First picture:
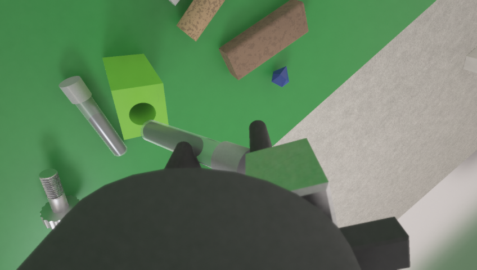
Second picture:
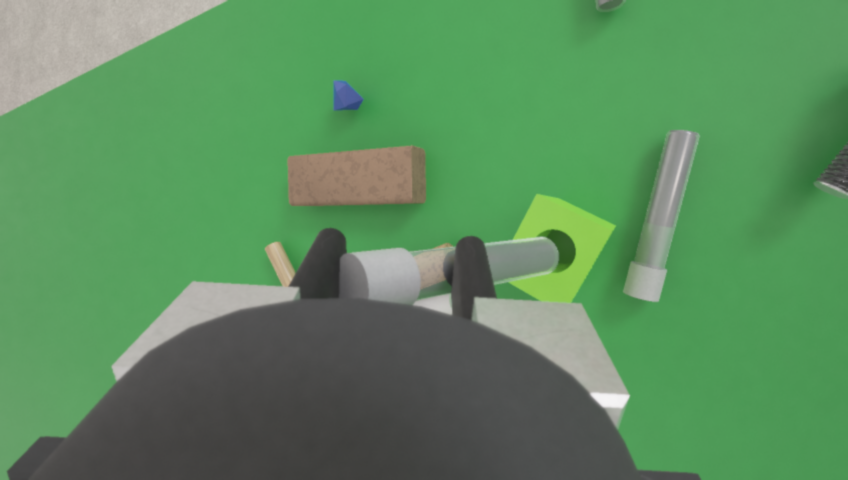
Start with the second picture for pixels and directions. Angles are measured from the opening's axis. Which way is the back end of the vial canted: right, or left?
It's canted left.

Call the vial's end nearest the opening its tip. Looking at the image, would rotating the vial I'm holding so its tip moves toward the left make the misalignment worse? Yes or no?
No

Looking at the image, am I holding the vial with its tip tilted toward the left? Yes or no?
No

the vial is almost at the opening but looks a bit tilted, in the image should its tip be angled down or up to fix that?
its tip should be angled down.
